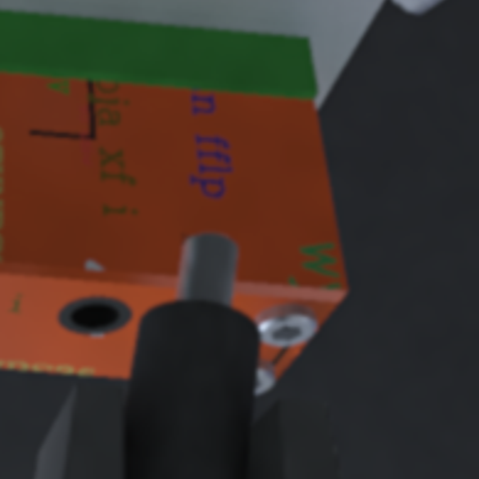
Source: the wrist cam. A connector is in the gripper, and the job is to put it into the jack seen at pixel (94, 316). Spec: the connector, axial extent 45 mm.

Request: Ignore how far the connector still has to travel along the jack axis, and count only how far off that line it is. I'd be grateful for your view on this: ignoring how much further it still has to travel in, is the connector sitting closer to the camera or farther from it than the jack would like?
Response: closer
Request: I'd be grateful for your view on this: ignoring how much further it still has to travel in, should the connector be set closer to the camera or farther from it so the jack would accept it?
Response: farther
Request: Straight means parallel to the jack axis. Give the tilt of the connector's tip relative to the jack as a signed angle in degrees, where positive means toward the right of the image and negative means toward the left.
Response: +11°
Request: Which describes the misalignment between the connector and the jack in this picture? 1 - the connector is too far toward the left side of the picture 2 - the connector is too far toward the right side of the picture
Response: 2
